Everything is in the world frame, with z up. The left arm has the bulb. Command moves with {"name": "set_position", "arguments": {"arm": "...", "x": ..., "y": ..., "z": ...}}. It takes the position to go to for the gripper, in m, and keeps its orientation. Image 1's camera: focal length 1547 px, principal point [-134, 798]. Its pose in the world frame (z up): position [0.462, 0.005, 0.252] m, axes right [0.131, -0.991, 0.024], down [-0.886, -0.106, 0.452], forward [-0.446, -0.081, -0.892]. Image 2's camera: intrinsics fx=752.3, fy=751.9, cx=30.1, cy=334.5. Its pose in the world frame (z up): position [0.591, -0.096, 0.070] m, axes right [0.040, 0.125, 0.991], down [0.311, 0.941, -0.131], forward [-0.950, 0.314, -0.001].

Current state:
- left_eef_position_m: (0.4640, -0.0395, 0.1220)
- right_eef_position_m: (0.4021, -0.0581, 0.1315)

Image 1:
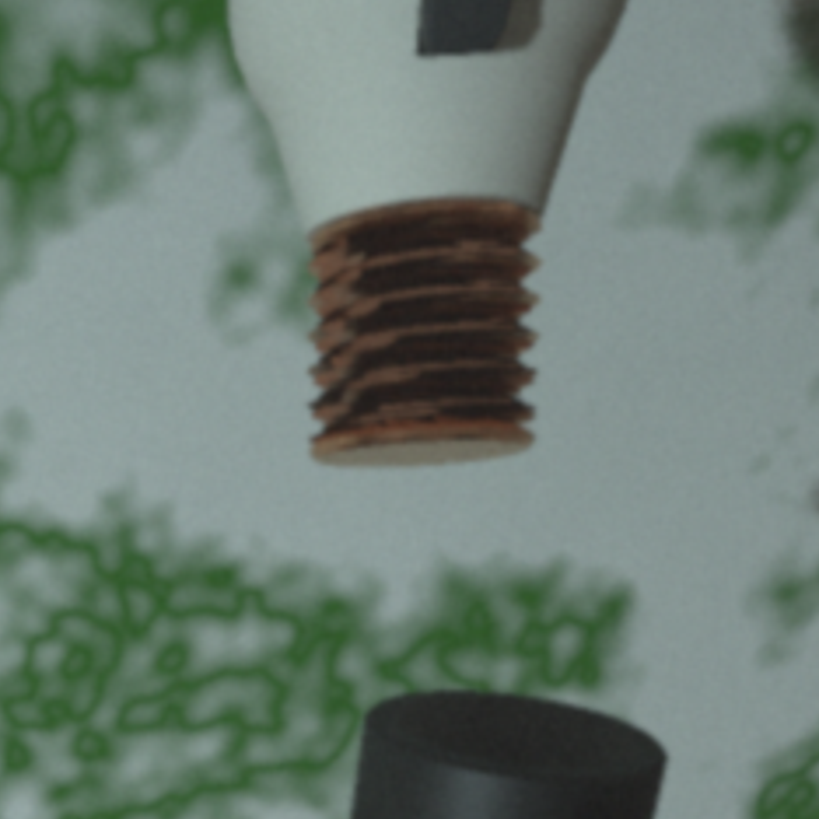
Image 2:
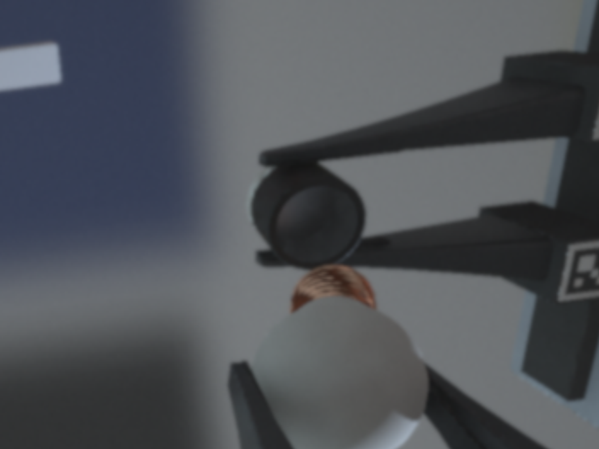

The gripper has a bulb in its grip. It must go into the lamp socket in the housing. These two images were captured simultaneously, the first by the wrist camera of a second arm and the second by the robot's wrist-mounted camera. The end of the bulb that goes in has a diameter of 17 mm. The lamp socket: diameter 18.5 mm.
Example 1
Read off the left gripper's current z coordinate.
0.1220 m
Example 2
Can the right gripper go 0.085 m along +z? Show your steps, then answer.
Now at (0.4021, -0.0581, 0.1315)
Move by (0.0000, 0.0000, 0.0850)
x: 0.4021 + 0.0000 = 0.4021
y: -0.0581 + 0.0000 = -0.0581
z: 0.1315 + 0.0850 = 0.2165
So: {"name": "set_position", "arguments": {"arm": "right", "x": 0.4021, "y": -0.0581, "z": 0.2165}}
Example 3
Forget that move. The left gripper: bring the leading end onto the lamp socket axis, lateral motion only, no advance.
{"name": "set_position", "arguments": {"arm": "left", "x": 0.4653, "y": -0.0493, "z": 0.1244}}
